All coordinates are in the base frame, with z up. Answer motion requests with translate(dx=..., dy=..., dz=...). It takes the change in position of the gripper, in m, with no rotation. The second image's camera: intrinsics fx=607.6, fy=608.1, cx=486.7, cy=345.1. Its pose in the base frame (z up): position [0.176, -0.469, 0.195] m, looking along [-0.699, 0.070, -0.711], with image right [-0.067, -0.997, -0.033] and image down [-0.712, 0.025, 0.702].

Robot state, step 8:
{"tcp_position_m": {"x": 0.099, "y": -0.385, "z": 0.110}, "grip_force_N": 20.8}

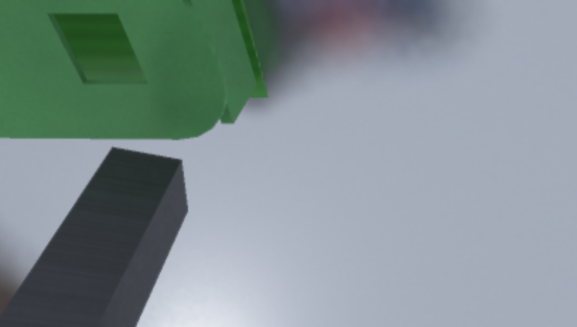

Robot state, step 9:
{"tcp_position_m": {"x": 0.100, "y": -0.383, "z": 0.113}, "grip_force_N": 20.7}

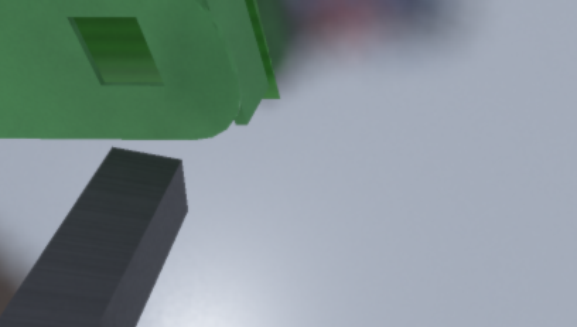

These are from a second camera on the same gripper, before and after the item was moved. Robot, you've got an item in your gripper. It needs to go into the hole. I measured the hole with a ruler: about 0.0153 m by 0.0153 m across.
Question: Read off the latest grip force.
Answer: 20.7 N

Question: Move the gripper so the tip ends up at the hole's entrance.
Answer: translate(dx=0.026, dy=0.000, dz=-0.009)

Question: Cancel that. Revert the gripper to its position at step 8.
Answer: translate(dx=-0.001, dy=-0.002, dz=-0.003)

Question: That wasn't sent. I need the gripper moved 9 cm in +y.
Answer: translate(dx=0.000, dy=0.090, dz=0.000)
